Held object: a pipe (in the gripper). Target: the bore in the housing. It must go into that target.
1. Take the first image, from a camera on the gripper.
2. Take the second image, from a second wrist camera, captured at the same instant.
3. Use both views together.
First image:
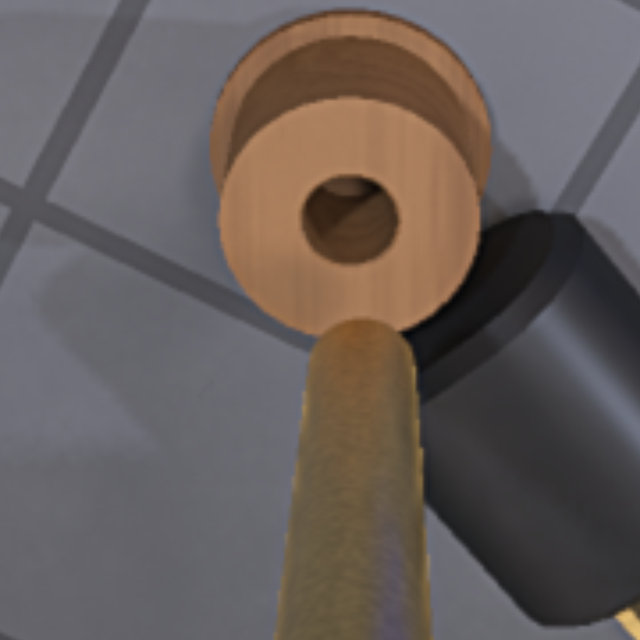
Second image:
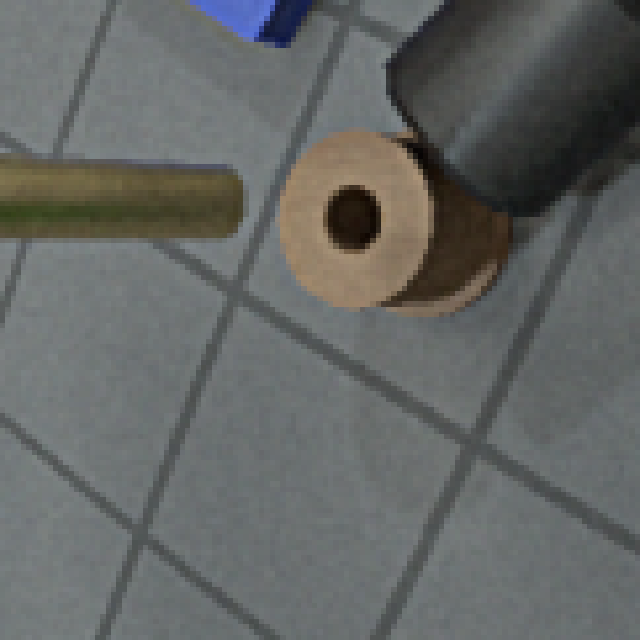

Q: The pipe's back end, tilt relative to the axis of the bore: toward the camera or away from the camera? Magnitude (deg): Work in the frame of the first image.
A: toward, 11°
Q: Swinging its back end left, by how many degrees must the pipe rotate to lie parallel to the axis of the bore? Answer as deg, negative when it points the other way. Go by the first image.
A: 0
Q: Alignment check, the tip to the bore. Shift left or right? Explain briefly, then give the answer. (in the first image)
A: Tip at [361, 370], bore at [349, 221]
Gap along the axis ≈ 28.1 mm
Pushed straight in, it lands at [361, 230]
Its miss has a component of 12.3 px right
Scale that way ≈ 11.52 px/mm
Offset = 12.3 / 11.52 = 1.1 mm
Final answer: left
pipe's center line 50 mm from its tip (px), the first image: [354, 614]
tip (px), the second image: [221, 202]
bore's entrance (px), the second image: [352, 219]
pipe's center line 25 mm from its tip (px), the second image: [23, 197]
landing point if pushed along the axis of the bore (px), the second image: [357, 210]
